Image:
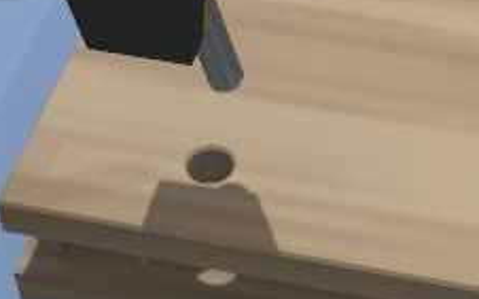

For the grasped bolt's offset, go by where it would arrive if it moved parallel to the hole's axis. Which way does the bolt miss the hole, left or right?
right
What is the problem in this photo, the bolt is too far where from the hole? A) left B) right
B
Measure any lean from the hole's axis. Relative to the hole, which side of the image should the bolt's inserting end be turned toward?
Left
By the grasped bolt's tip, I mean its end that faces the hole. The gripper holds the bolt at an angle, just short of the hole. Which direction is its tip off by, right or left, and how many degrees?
Right, 11 degrees
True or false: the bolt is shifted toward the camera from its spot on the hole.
False
